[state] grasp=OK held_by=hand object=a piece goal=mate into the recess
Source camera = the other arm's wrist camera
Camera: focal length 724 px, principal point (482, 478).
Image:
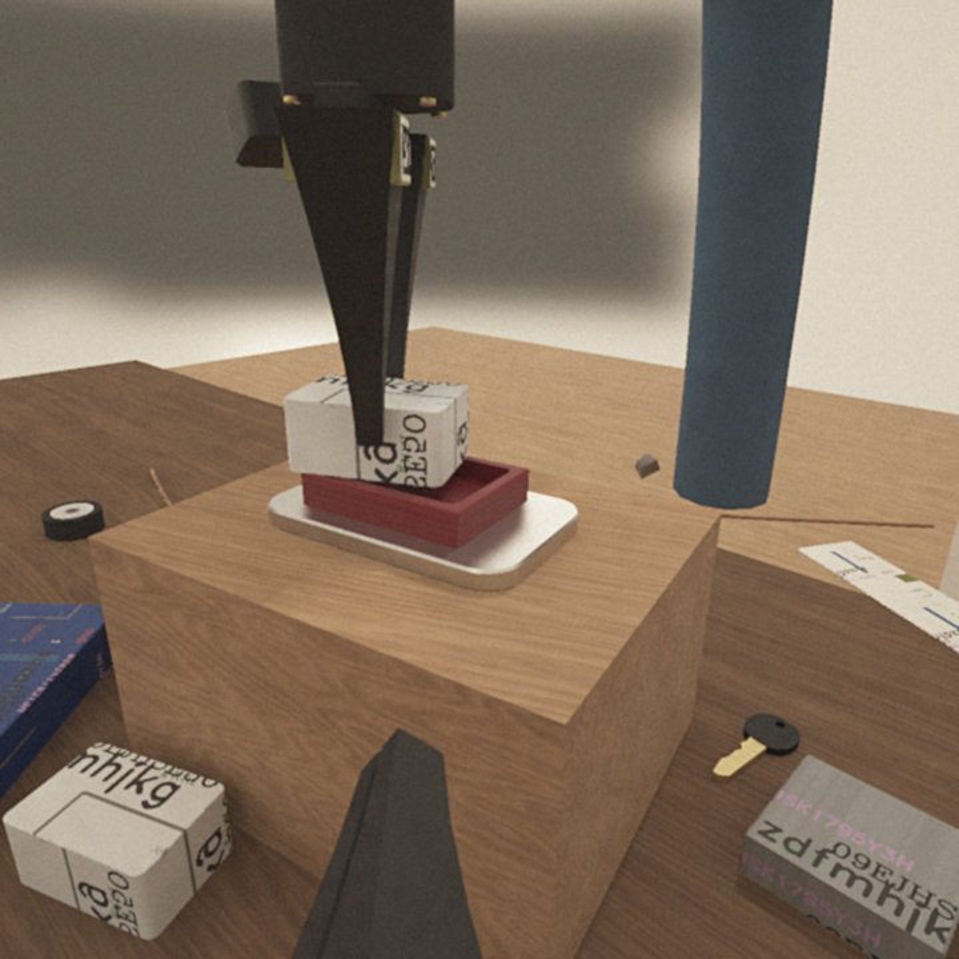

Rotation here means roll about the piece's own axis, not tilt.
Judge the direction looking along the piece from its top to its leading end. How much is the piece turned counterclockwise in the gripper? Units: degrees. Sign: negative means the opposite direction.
-12
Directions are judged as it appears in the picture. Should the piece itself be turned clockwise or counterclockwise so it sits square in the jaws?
Counterclockwise
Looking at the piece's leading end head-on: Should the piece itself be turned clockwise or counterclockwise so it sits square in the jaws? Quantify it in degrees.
12 deg clockwise
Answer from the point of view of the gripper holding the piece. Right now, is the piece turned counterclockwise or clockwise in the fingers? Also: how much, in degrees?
12 deg clockwise
